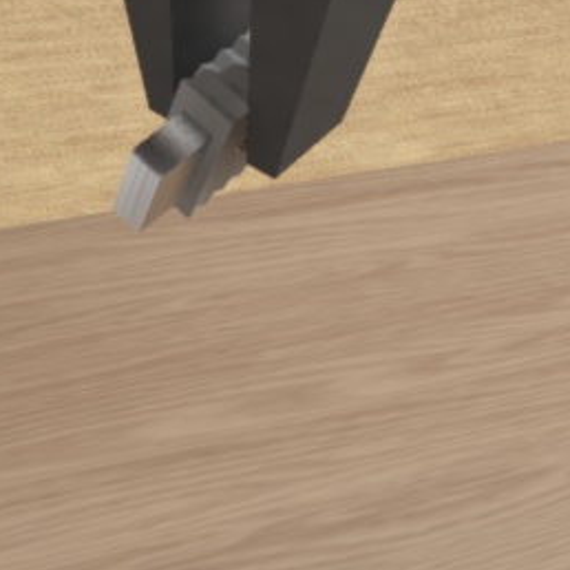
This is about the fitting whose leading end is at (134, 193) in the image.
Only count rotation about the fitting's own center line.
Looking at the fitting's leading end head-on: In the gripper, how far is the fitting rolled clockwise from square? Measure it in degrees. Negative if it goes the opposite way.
18
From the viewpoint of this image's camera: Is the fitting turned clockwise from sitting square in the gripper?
Yes
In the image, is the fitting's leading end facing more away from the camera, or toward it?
Toward
